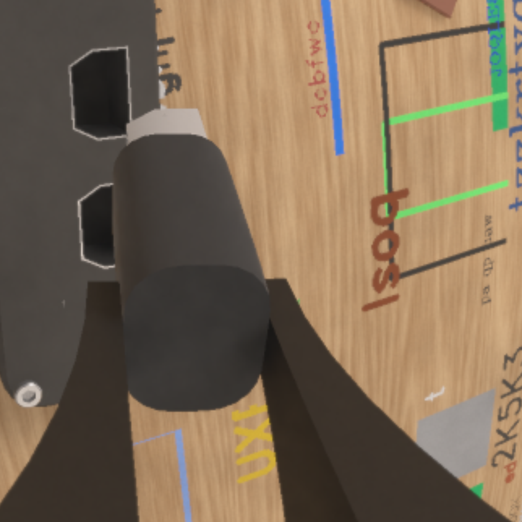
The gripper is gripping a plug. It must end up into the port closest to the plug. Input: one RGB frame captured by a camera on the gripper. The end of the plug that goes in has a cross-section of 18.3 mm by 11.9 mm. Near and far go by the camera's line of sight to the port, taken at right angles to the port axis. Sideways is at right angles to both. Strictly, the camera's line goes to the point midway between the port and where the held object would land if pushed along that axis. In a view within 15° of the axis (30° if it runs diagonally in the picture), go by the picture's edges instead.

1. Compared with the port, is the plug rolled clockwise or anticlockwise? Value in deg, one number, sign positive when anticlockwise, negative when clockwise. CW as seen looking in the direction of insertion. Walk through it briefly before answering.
Across its leading end, its midline runs from (126, 157) to (195, 157)
Matched to the port, that would run from (126, 158) to (195, 156)
So it's rolled about 0°
So: 0
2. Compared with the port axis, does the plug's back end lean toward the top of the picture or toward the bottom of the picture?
down
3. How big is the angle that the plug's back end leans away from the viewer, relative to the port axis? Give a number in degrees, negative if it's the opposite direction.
-7
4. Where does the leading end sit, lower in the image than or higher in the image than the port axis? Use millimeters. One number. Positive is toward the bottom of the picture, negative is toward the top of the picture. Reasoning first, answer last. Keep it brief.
Leading end at (161, 157), port at (100, 94)
Gap along the axis ≈ 34.7 mm
Pushed straight in, it lands at (101, 120)
Its miss has a component of 22.6 px toward the bottom of the picture
Scale that way ≈ 4.74 px/mm
Offset = 22.6 / 4.74 = 4.8 mm
So: 4.8
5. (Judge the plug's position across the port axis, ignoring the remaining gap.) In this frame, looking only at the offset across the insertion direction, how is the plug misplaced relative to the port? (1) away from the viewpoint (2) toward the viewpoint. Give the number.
1
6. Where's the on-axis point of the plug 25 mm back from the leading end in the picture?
(175, 233)
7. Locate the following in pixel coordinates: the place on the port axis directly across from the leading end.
(161, 125)
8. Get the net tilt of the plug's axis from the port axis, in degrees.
20°
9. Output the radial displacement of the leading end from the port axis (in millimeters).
5.6 mm
